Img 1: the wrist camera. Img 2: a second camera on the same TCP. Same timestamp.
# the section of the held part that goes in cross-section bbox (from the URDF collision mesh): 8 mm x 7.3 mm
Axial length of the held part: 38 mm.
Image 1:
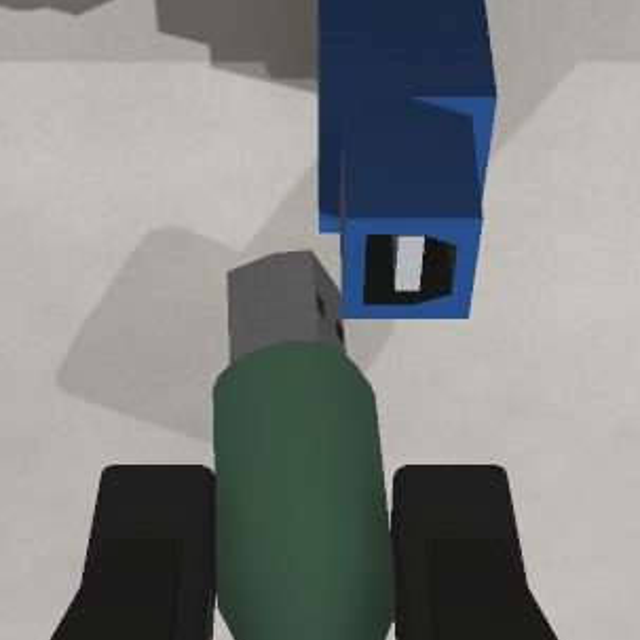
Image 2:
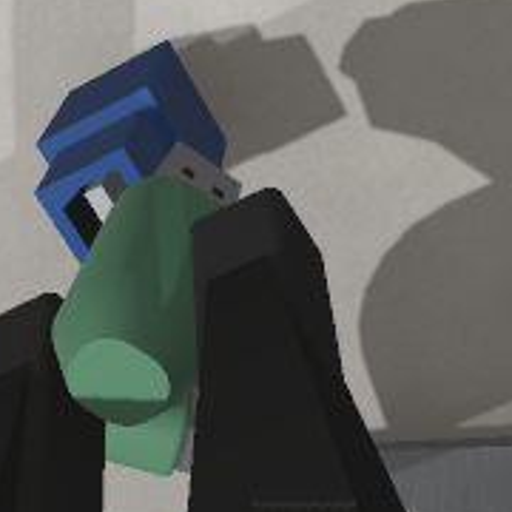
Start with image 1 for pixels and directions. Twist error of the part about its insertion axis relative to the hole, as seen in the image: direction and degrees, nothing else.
counterclockwise 27°

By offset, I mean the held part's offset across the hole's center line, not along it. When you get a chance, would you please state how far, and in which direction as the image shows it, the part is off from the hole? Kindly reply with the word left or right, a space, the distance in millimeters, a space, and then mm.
left 10.5 mm

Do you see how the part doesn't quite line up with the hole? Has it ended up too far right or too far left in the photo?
It's ended up too far left.

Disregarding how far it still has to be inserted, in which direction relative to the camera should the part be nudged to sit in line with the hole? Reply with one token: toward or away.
away

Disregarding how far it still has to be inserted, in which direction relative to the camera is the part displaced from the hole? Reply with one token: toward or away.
toward

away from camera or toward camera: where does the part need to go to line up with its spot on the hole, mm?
away from camera, 1.0 mm

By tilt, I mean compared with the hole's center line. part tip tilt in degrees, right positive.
-3

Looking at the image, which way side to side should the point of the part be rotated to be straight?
Right

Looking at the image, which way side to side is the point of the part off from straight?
Left
